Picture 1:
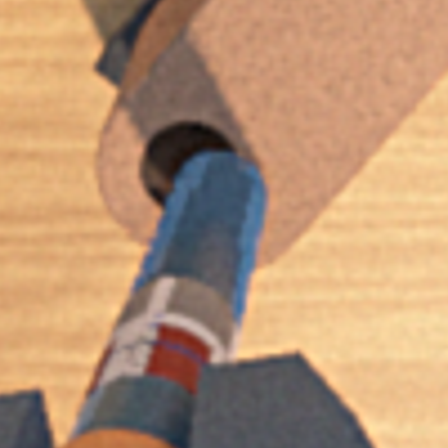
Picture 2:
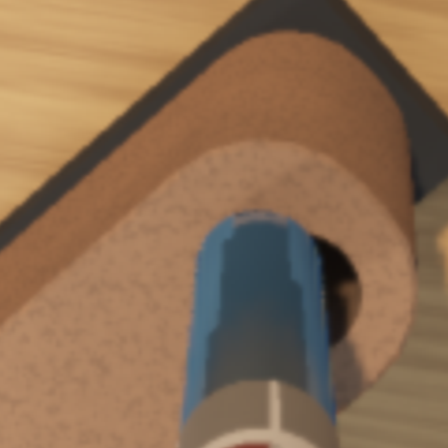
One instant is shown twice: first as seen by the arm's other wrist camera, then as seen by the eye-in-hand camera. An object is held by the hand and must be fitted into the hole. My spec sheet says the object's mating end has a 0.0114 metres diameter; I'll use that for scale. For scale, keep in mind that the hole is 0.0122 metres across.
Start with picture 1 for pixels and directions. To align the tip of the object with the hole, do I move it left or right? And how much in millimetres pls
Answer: left, 4.1 mm

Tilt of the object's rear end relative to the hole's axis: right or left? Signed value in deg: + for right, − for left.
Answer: -3

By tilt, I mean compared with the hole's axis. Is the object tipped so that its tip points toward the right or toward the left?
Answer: Its tip points toward the right.

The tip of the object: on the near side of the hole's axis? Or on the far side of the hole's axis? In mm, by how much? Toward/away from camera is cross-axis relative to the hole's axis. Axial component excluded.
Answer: far side, 2.1 mm

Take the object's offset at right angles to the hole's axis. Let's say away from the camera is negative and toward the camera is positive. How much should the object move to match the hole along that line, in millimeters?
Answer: +2.1 mm

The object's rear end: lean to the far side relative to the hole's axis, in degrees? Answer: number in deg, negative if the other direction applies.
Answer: 0
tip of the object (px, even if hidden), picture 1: [221, 196]
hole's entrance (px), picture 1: [189, 169]
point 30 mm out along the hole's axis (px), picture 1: [174, 256]
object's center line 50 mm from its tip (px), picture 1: [169, 360]
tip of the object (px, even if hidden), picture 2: [258, 267]
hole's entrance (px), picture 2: [296, 295]
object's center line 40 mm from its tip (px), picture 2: [259, 433]
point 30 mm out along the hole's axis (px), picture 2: [282, 406]
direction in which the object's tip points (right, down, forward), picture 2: [-0.09, -0.31, 0.95]
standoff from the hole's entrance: 1.8 mm
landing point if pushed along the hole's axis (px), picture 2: [259, 261]
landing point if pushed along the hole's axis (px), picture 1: [221, 191]

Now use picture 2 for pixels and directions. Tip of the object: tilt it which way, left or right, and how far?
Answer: 3° to the right

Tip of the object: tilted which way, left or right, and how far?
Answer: 3° to the left
